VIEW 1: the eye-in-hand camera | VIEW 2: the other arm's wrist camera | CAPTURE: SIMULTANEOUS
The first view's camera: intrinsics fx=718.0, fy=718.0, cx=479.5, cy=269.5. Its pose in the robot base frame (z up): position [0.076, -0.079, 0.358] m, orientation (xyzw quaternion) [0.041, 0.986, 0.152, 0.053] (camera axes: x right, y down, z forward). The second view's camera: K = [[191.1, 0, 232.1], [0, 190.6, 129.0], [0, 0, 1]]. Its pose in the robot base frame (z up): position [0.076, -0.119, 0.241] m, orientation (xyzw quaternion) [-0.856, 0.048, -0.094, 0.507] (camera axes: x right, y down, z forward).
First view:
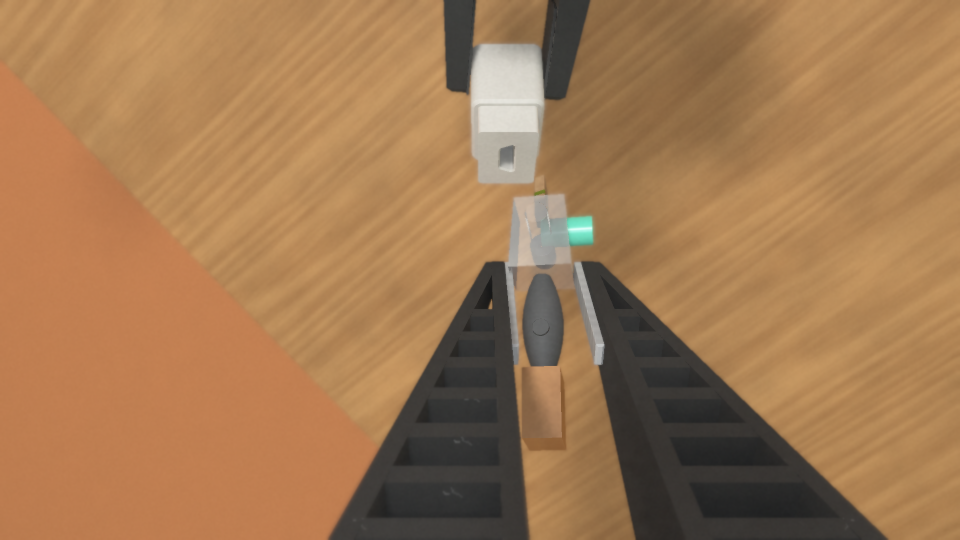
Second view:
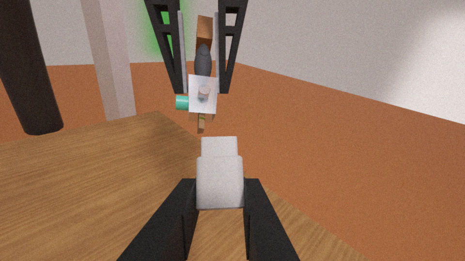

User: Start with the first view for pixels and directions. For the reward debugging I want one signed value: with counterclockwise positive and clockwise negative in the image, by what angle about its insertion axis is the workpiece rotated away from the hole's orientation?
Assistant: 10.1°
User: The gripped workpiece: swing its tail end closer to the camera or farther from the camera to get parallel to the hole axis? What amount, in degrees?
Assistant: 2.7 deg closer
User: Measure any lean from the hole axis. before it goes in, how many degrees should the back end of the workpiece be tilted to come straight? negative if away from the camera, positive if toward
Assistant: +2.7°
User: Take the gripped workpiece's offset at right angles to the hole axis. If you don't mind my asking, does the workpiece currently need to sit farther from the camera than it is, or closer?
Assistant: closer
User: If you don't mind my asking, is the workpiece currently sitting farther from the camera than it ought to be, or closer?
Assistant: farther
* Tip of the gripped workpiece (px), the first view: (540, 184)
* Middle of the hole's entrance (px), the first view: (507, 158)
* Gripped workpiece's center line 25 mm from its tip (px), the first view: (542, 289)
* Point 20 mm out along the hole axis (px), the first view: (508, 237)
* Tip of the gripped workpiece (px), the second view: (200, 131)
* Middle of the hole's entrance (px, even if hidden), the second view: (219, 142)
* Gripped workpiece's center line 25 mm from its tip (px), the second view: (202, 79)
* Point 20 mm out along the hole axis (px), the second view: (217, 96)
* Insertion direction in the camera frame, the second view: [0.04, 0.96, -0.27]
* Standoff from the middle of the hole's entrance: 5.4 mm
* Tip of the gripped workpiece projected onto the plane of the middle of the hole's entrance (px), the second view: (200, 143)
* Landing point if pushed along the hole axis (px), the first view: (540, 164)
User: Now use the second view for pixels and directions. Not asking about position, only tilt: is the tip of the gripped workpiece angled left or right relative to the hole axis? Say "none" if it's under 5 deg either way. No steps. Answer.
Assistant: none
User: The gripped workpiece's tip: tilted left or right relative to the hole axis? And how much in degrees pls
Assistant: 1.4 deg left
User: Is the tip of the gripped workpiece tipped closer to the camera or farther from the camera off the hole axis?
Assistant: Closer
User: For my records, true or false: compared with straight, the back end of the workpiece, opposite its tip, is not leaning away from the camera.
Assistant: False
